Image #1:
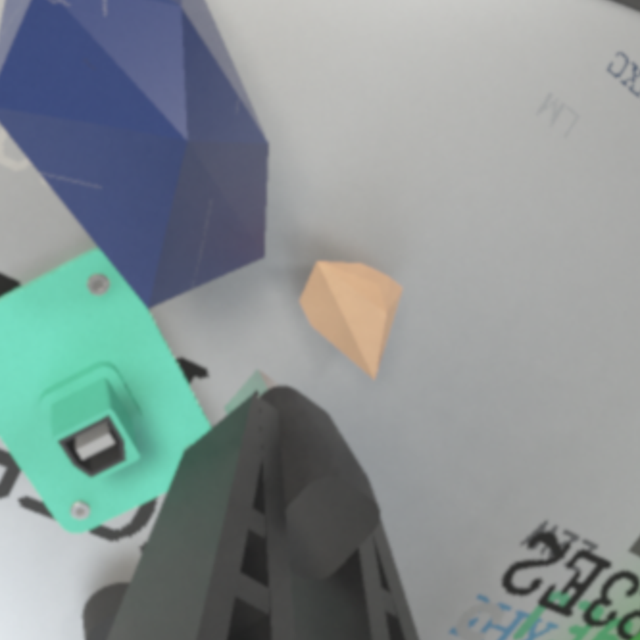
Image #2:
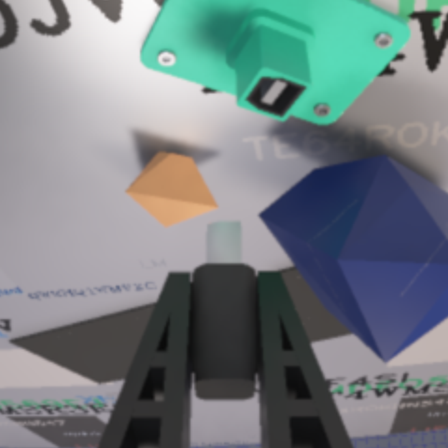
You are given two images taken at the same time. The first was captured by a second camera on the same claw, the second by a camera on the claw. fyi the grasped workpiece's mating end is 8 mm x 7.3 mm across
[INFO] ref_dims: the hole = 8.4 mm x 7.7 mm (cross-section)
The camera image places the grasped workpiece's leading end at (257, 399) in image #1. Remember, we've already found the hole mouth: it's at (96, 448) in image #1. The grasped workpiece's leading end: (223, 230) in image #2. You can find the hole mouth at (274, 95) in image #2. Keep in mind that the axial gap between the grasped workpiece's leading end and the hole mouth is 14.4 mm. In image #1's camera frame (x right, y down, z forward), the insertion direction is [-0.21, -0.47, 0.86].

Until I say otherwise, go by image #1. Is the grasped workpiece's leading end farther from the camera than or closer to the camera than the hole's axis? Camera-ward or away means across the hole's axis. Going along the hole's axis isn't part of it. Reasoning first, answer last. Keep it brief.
Image #1: tip at (257, 399), hole at (96, 448)
Image #2: tip at (223, 230), hole at (274, 95)
Let g be the gap along the axis, d the offset away from image #1's camera, and s the offset to the right in image #1
s ≈ 27.4 mm
In image #1 it looks -4.4 mm out along the axis: 0.48 g + 0.86 d - 0.16 s = -4.4
In image #2 it looks 28.1 mm out along the axis: 0.71 g - 0.48 d + 0.5 s = 28.1
Solving: g = 14.7 mm, d = -8.2 mm
So: closer

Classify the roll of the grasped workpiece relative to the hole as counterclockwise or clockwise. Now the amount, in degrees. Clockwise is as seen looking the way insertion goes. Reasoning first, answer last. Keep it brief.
Across its tip, its midline runs from (241, 418) to (274, 380)
Matched to the hole, that would run from (234, 411) to (281, 388)
So it's rolled about 25° counterclockwise
So: 25° counterclockwise

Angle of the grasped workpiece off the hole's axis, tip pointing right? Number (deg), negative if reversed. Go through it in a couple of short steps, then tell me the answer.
Tip at (257, 399)
30 mm back along its center line: (308, 503)
If it were straight, that would be at (308, 503)
The difference has a component of 0.0 px left
At about 7.87 px/mm, that's 0.0 / 7.87 = 0.0 mm
Its rear end leans asin(0.0 / 30) = 0° that way
So: 0

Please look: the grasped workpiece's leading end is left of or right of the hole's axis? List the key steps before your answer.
Tip at (257, 399), hole at (96, 448)
Gap along the axis ≈ 14.4 mm
Pushed straight in, it lands at (239, 362)
Its miss has a component of 162.2 px right
Scale that way ≈ 5.91 px/mm
Offset = 162.2 / 5.91 = 27.4 mm
So: right

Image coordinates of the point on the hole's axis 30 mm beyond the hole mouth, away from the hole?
(109, 549)

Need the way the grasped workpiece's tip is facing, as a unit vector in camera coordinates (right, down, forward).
[-0.21, -0.47, 0.86]

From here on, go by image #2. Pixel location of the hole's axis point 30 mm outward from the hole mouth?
(283, 223)

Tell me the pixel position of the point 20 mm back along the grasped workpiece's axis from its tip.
(224, 314)

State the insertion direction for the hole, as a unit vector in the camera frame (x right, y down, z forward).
[0.00, -0.88, 0.47]

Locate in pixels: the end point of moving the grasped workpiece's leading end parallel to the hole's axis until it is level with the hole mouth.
(223, 177)
